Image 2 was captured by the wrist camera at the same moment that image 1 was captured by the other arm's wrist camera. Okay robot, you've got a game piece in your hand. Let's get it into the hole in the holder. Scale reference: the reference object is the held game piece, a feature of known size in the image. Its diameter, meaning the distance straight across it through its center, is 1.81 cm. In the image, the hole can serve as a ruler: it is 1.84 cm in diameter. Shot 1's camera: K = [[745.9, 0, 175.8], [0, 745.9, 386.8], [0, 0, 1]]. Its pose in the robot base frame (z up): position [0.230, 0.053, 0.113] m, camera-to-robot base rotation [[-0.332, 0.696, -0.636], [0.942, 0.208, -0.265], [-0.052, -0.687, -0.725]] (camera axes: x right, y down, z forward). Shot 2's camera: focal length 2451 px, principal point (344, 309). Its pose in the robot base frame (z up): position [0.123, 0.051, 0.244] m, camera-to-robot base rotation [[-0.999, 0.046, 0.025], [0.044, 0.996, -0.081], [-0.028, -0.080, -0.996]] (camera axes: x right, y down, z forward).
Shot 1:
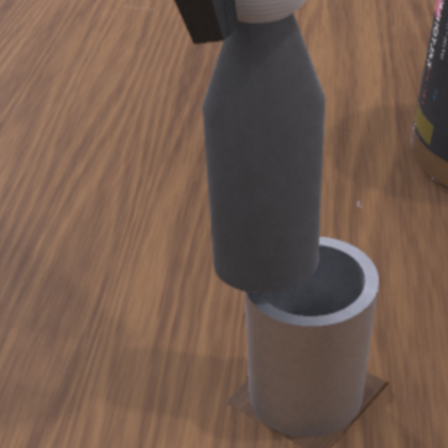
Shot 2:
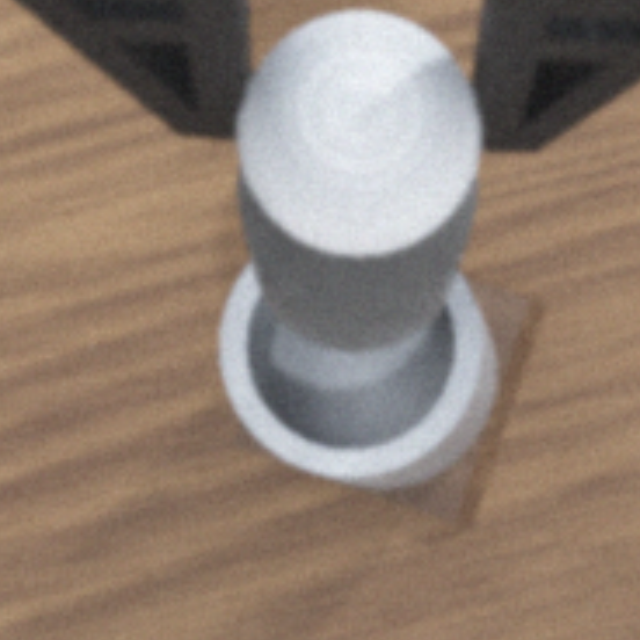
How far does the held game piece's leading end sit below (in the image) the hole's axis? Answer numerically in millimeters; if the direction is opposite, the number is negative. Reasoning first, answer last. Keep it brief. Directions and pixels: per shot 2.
Leading end at (355, 249), hole at (350, 345)
Gap along the axis ≈ 1.0 mm
Pushed straight in, it lands at (356, 251)
Its miss has a component of 93.9 px up in the image
Scale that way ≈ 11.43 px/mm
Offset = 93.9 / 11.43 = 8.2 mm
=> -8.2

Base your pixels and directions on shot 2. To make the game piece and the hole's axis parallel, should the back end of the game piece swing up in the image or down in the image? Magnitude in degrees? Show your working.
Leading end at (355, 249)
50 mm back along its center line: (359, 128)
If it were straight, that would be at (282, 152)
The difference has a component of 23.1 px up in the image
At about 14.83 px/mm, that's 23.1 / 14.83 = 1.6 mm
Its back end leans asin(1.6 / 50) = 2° that way, so its leading end points down in the image
=> 2 degrees down

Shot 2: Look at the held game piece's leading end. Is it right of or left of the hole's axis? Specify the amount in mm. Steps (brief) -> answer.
Leading end at (355, 249), hole at (350, 345)
Gap along the axis ≈ 1.0 mm
Pushed straight in, it lands at (356, 251)
Its miss has a component of 6.3 px right
Scale that way ≈ 11.44 px/mm
Offset = 6.3 / 11.44 = 0.6 mm
=> 0.6 mm right

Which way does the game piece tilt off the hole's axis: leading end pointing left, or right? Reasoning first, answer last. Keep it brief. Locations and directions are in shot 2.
Leading end at (355, 249)
50 mm back along its center line: (359, 128)
If it were straight, that would be at (282, 152)
The difference has a component of 76.9 px right
At about 14.94 px/mm, that's 76.9 / 14.94 = 5.1 mm
Its back end leans asin(5.1 / 50) = 6° that way, so its leading end points left
=> Left
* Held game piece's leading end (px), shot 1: (265, 264)
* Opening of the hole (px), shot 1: (310, 278)
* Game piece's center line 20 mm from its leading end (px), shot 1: (264, 157)
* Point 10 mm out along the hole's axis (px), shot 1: (312, 232)
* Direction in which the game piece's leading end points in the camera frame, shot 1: [0.09, 0.72, 0.69]
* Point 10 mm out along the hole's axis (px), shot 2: (338, 334)
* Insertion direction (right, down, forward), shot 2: [0.10, 0.11, 0.99]
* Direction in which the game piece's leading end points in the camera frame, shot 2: [0.00, 0.14, 0.99]
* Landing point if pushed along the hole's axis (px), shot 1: (265, 268)
